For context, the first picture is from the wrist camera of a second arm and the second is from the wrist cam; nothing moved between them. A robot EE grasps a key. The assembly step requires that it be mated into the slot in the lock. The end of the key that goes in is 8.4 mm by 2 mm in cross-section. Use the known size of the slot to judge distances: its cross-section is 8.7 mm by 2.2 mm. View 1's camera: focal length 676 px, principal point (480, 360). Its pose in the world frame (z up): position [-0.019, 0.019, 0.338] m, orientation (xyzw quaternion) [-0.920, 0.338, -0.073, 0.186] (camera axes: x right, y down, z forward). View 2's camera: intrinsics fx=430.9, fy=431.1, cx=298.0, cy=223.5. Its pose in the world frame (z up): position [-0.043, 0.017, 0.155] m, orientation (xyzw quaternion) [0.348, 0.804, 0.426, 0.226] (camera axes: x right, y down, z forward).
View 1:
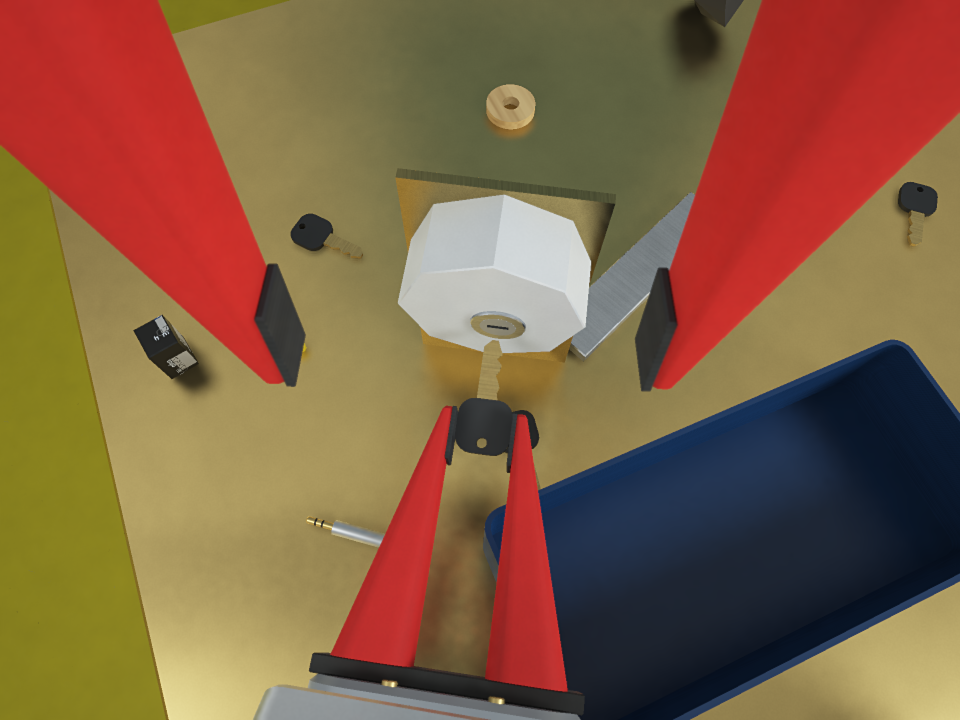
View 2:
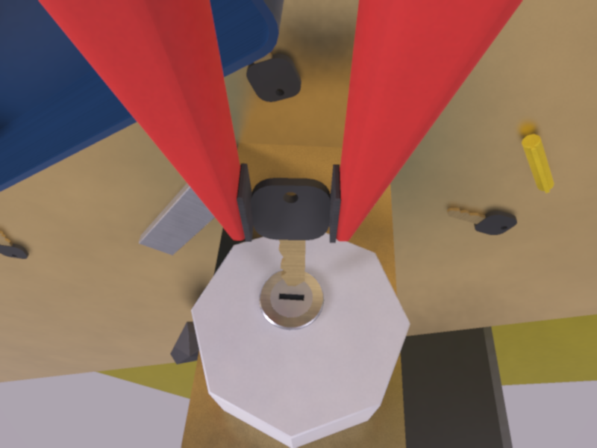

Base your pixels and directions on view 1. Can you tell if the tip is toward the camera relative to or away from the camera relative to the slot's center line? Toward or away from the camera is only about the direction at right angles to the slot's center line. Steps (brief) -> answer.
View 1: tip at (495, 340), slot at (497, 327)
View 2: tip at (291, 283), slot at (291, 297)
Let g be the gap along the axis, d the offset away from view 1's camera, and s the offset to the right in view 1
s ≈ 0.1 mm
In view 1 it looks 5.4 mm out along the axis: 0.9 g + 0.44 d = 5.4
In view 2 it looks 4.4 mm out along the axis: 0.39 g + 0.91 d + 0.14 s = 4.4
Solving: g = 4.6 mm, d = 2.8 mm
Answer: Away
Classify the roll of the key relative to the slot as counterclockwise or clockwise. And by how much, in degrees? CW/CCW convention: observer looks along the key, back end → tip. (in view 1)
3 deg counterclockwise
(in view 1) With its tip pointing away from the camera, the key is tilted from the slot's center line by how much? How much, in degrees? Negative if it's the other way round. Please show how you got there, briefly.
If it were straight, the key would be seen about 65° from end-on
It's seen about 76° from end-on
Its back end leans 76 - 65 = 11° away from the camera, so its tip points toward the camera
Answer: -11
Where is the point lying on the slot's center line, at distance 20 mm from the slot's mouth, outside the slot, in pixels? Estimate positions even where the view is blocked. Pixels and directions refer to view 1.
(491, 373)
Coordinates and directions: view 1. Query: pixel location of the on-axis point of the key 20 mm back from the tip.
(489, 390)
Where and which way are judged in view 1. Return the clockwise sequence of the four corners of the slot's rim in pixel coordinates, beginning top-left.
(486, 324), (508, 327), (508, 329), (486, 327)
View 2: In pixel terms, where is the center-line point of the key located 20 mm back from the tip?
(291, 244)
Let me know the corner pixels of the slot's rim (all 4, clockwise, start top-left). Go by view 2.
(279, 293), (304, 294), (304, 300), (278, 299)
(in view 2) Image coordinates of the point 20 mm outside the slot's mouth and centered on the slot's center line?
(290, 270)
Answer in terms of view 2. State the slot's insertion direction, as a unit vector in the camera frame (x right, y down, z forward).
[0.01, 0.54, 0.84]
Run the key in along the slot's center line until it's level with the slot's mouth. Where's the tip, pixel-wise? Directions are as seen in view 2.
(292, 289)
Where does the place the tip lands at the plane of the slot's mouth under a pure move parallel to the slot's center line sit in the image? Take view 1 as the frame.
(497, 330)
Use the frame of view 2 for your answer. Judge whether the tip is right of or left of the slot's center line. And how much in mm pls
0.4 mm right
